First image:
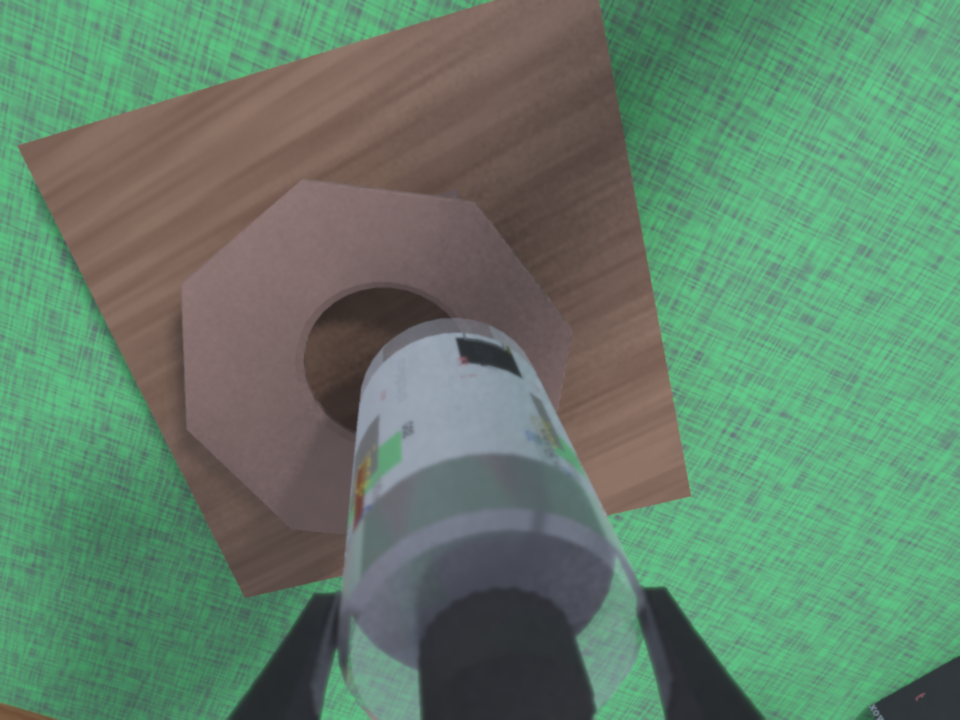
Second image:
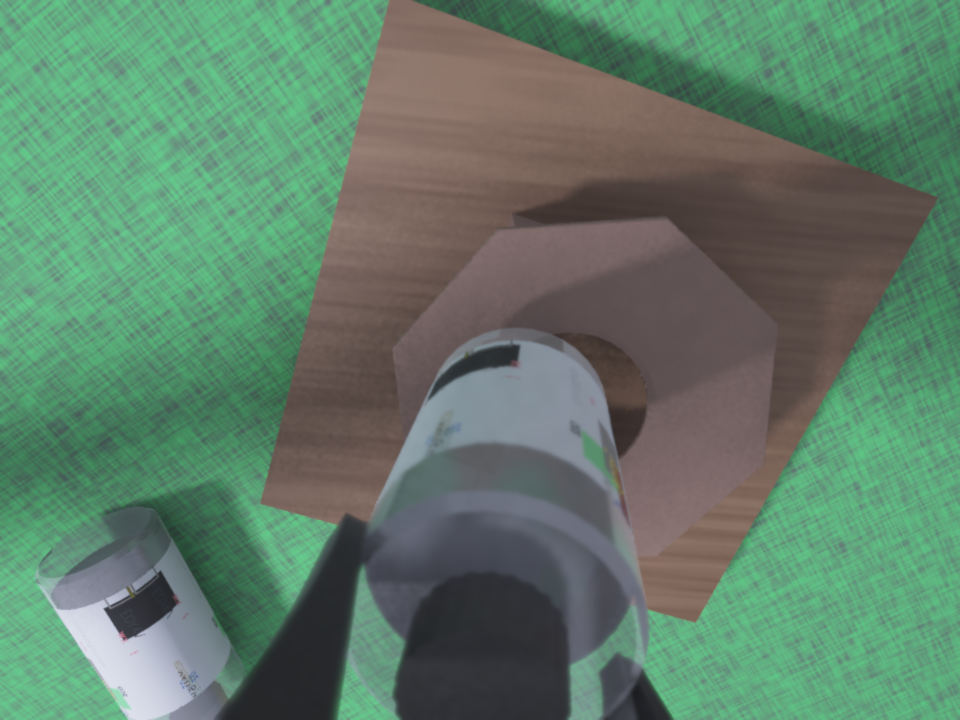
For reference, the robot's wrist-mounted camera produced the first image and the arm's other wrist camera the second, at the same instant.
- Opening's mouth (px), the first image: x=386, y=370
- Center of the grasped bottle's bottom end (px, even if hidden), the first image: x=450, y=400
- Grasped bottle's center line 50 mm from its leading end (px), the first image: x=470, y=510
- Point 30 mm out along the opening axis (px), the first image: x=371, y=418
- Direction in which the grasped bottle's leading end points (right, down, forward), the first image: [-0.12, -0.38, 0.92]
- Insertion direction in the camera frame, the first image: [0.00, -0.38, 0.92]
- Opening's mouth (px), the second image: x=567, y=411
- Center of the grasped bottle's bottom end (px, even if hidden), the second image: x=517, y=410
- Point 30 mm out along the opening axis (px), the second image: x=581, y=464
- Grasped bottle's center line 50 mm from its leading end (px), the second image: x=505, y=510
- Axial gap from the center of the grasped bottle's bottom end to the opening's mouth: 20.3 mm
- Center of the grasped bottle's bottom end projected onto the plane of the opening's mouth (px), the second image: x=513, y=379
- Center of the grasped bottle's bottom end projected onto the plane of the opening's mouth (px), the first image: x=452, y=369

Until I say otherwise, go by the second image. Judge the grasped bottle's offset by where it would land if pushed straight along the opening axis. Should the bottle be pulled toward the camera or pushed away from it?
pushed

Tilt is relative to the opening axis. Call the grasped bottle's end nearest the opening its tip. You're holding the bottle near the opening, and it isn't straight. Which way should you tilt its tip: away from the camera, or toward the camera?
toward
